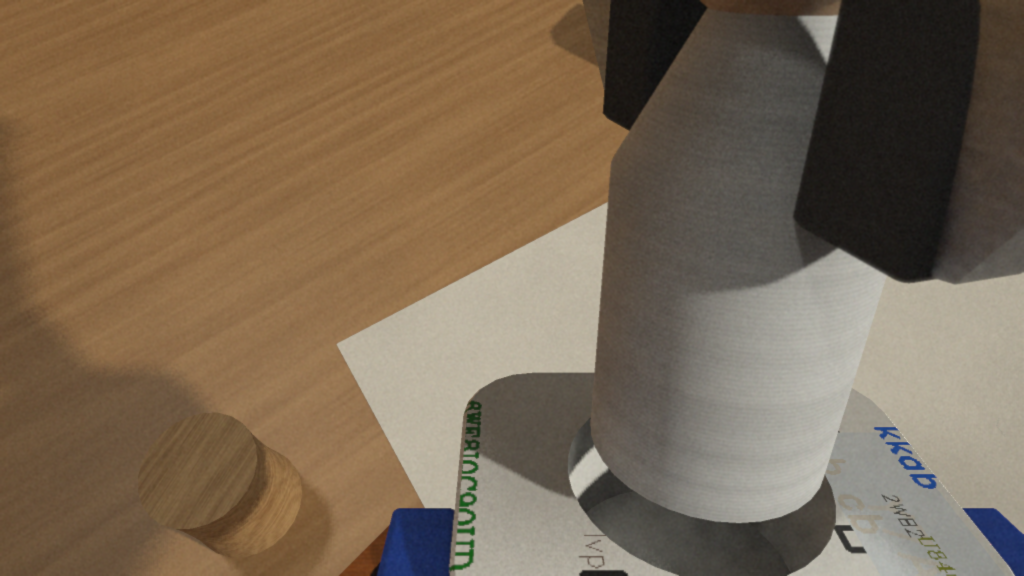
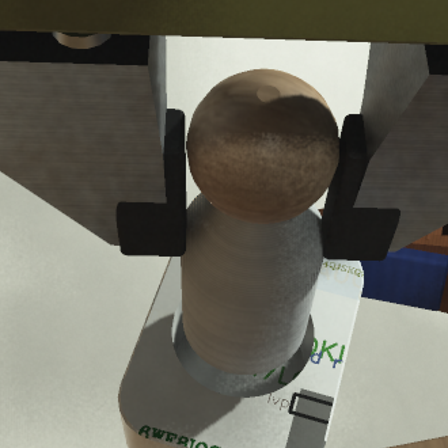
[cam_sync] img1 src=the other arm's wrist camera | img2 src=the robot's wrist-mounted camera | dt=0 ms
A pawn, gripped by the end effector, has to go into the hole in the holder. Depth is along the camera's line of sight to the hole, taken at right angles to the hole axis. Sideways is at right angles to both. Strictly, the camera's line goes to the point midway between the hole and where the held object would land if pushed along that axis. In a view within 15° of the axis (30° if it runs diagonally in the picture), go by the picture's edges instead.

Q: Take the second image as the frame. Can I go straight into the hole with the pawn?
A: Yes. It's lined up and straight, so push it straight in.
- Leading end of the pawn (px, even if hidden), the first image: (702, 438)
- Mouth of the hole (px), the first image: (696, 472)
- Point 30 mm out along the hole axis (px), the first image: (749, 184)
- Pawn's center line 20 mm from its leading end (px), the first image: (737, 250)
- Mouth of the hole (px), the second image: (243, 330)
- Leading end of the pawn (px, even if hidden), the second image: (244, 319)
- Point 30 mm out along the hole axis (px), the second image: (253, 238)
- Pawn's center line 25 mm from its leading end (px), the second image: (252, 240)
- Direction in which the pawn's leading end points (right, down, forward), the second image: [-0.05, 0.53, 0.85]
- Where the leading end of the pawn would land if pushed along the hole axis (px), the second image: (243, 330)
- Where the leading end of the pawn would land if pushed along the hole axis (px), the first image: (696, 472)
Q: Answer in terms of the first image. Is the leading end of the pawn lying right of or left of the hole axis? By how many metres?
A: 0.0000 m
